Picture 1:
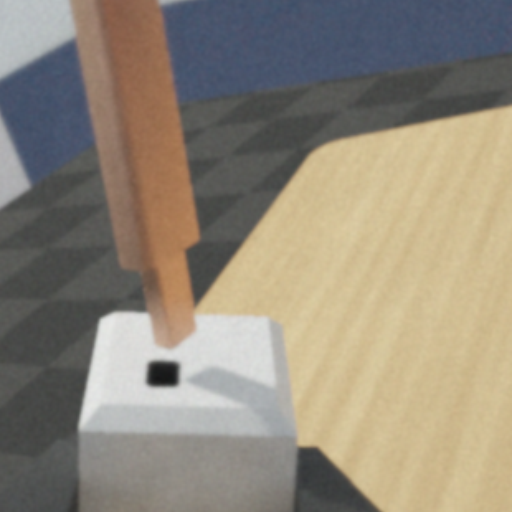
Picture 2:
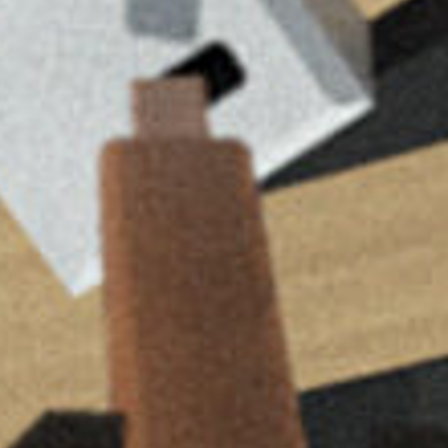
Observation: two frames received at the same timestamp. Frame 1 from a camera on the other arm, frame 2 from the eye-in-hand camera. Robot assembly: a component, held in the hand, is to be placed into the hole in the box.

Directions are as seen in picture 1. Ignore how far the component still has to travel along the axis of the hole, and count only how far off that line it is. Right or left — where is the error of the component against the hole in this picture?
Right

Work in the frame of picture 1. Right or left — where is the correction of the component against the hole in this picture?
Left

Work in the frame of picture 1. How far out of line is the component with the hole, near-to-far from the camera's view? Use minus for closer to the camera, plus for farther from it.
+1 mm

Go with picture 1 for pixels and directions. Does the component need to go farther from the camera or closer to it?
Closer to the camera, by 1 mm.

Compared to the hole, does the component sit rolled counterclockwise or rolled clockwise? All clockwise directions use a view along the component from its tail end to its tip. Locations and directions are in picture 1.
clockwise

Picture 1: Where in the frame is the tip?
[176, 338]

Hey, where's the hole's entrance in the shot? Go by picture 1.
[163, 373]

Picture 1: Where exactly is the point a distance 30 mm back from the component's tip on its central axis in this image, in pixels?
[120, 33]

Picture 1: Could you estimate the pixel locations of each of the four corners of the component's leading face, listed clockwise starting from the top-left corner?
[152, 346], [180, 325], [199, 330], [172, 351]

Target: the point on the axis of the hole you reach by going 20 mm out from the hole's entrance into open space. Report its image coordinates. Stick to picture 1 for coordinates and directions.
[167, 175]

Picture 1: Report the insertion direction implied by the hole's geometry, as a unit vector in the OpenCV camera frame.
[-0.03, 0.95, 0.31]

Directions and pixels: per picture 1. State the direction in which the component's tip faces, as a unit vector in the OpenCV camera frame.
[0.15, 0.94, 0.31]

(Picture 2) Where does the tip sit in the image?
[165, 94]

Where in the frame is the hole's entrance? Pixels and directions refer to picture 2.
[199, 81]

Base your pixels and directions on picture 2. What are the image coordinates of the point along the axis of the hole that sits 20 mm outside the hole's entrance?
[182, 201]

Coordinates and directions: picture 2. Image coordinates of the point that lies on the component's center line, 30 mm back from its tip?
[200, 385]

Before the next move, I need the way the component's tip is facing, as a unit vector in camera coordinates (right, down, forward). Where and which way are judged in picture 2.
[-0.12, -0.33, 0.94]

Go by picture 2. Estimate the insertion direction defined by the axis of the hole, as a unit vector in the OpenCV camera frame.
[-0.02, -0.18, 0.98]

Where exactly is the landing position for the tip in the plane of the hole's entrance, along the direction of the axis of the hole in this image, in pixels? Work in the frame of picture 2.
[168, 78]

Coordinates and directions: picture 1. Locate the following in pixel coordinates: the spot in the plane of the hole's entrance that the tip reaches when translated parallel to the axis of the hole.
[175, 366]

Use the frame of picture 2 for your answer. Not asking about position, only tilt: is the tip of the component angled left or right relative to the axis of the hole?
left

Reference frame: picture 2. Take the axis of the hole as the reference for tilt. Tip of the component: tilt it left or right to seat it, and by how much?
Right by 7°
